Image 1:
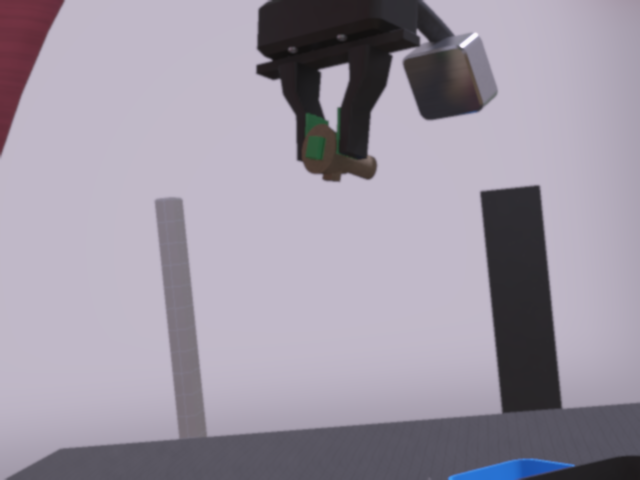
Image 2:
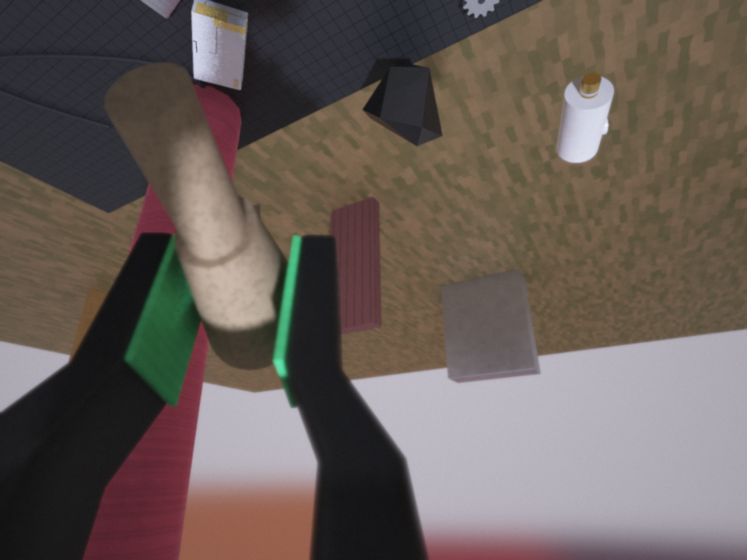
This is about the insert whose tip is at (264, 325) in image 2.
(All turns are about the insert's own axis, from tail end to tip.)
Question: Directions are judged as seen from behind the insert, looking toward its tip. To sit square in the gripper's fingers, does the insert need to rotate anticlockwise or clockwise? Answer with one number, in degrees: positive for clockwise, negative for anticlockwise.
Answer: 10

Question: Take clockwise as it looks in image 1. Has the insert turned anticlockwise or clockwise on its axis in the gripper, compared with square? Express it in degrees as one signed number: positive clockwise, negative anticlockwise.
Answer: 10
